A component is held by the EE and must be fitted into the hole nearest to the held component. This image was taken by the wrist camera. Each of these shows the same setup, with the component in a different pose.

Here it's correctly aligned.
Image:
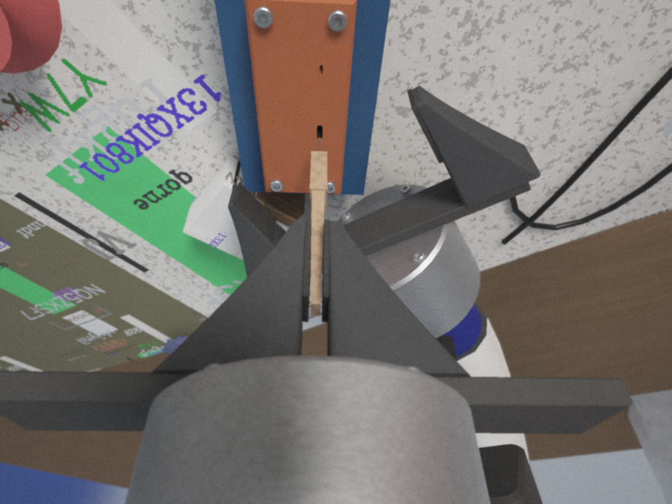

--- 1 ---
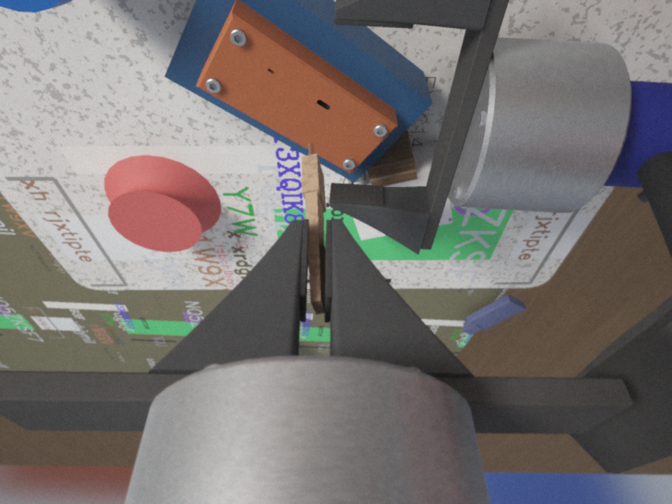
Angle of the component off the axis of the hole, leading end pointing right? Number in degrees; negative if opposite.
-3

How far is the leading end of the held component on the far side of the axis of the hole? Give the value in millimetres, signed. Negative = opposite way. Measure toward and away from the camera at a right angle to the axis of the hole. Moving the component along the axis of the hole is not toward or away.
1.4

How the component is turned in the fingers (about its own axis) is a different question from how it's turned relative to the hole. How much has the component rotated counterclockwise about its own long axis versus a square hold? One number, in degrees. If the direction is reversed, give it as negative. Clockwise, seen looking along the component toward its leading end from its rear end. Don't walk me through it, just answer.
15

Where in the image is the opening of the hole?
(323, 104)

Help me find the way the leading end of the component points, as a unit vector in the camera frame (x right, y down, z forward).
[-0.06, -0.75, 0.66]

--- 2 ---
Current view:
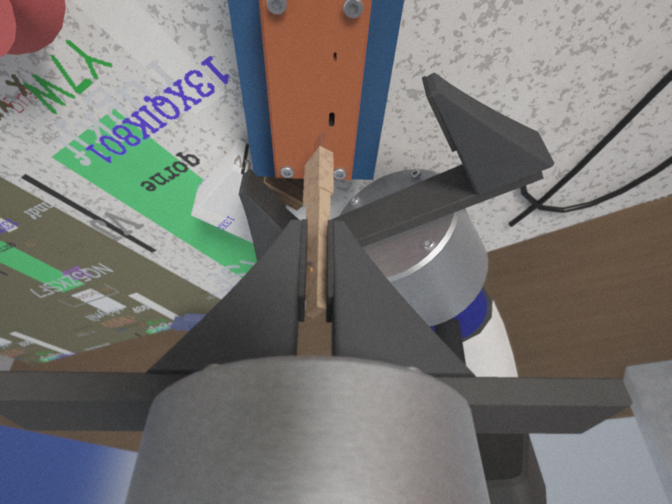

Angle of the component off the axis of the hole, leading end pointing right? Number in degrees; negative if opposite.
0

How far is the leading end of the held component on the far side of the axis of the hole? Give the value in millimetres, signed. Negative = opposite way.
1.5

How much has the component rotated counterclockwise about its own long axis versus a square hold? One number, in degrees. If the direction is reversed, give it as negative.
-30

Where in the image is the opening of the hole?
(331, 119)

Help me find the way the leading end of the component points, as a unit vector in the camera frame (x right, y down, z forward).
[-0.01, -0.81, 0.58]

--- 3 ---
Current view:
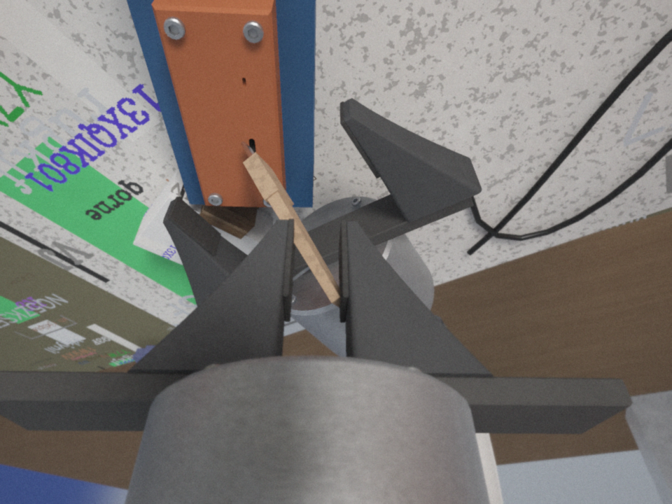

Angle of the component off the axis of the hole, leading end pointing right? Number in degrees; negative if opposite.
-27

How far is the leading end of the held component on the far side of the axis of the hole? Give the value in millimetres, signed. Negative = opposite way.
-1.5

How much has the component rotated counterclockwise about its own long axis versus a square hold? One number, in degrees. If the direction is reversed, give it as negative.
29

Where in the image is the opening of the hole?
(252, 145)

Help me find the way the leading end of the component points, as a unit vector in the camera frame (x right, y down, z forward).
[-0.46, -0.73, 0.51]

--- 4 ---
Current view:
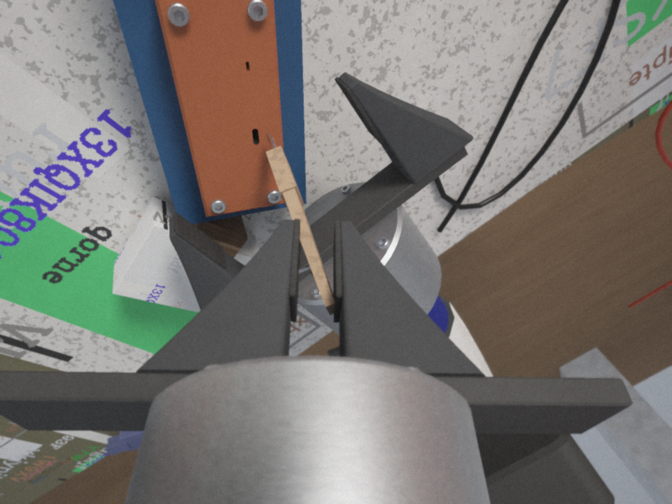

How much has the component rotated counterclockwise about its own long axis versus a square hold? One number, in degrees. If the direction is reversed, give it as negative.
15

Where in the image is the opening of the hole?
(255, 136)

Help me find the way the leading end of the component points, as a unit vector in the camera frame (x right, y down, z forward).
[-0.31, -0.79, 0.52]

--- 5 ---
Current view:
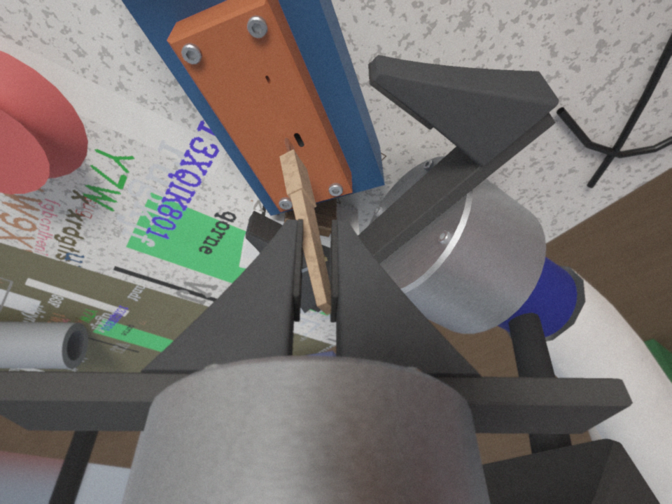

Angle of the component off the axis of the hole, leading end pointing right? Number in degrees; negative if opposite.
-11

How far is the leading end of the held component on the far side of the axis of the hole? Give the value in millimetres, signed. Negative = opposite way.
1.6

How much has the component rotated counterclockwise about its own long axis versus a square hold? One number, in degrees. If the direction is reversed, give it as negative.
27

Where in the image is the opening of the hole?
(299, 140)

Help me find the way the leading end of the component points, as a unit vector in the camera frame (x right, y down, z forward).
[-0.20, -0.78, 0.60]

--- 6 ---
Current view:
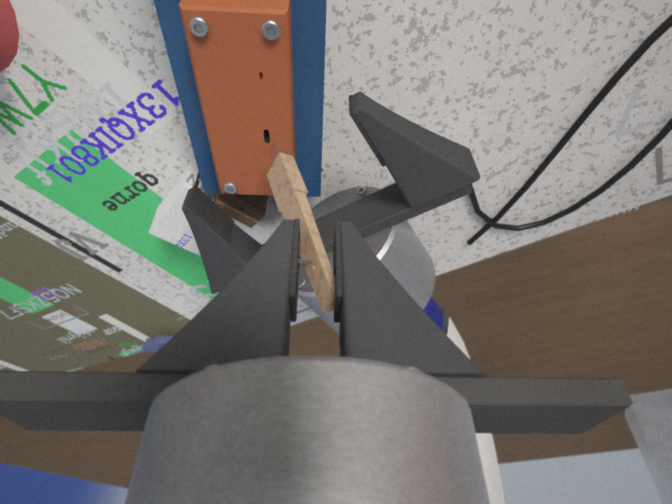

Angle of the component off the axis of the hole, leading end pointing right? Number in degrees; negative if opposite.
-17

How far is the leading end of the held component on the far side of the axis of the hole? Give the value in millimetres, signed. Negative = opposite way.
-4.9

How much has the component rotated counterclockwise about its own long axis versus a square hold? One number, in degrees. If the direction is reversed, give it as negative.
-29

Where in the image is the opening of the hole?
(266, 136)

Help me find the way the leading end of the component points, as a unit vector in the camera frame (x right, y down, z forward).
[-0.31, -0.74, 0.59]

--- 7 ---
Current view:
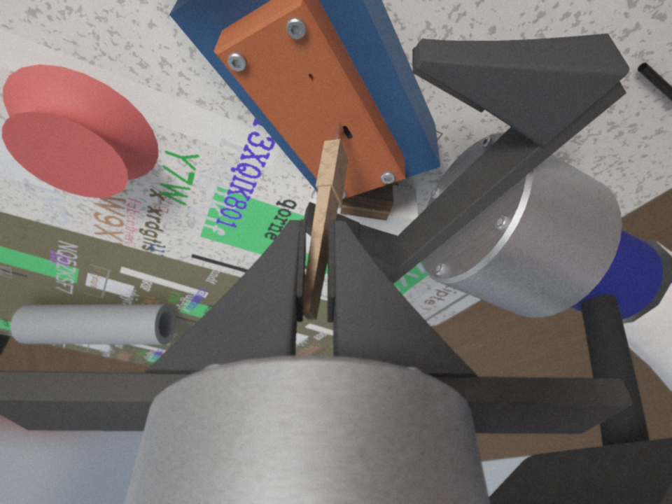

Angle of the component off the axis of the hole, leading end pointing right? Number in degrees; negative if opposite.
4

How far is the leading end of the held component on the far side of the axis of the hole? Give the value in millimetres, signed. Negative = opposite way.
-3.9

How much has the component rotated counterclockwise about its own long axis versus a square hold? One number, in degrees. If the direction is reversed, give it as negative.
20

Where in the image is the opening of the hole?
(347, 132)

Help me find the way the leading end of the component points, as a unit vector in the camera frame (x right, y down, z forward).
[0.13, -0.87, 0.48]
